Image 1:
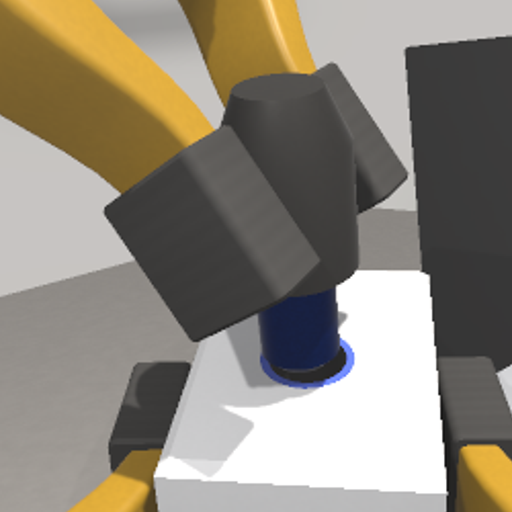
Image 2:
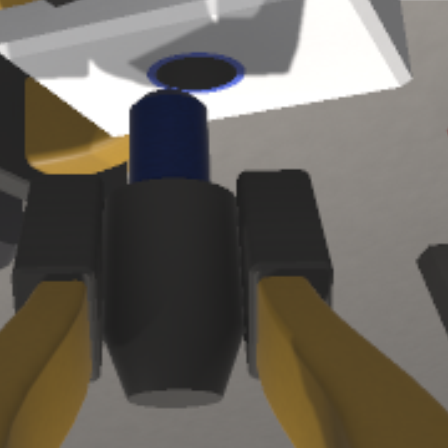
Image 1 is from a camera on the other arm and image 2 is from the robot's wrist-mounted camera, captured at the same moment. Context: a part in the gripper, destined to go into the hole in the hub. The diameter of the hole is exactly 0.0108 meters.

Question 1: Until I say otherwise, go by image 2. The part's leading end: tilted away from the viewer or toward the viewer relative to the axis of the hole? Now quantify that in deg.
3.0° away

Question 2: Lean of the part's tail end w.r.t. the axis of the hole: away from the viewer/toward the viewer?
toward

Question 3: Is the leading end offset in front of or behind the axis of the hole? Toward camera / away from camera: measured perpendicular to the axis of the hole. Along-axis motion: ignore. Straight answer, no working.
behind

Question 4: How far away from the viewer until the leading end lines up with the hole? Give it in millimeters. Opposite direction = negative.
-1

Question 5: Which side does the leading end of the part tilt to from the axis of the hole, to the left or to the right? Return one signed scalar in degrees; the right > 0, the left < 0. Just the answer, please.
-0.3

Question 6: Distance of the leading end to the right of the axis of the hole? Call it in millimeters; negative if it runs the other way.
-4

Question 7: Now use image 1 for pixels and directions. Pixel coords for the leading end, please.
[301, 356]

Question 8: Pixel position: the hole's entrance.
[307, 357]

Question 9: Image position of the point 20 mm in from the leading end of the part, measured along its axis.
[289, 219]

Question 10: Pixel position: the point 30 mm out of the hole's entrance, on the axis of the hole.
[301, 157]

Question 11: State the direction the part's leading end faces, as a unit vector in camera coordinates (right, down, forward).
[0.08, 0.92, 0.39]

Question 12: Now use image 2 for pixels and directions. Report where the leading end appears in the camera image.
[167, 101]

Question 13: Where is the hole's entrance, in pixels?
[196, 73]

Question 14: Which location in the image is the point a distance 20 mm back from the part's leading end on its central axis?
[171, 250]

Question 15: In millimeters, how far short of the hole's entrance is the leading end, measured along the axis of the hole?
3 mm

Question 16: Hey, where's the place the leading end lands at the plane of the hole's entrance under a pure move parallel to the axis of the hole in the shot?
[167, 78]

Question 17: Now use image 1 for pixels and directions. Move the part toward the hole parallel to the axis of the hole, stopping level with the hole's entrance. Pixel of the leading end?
[302, 376]
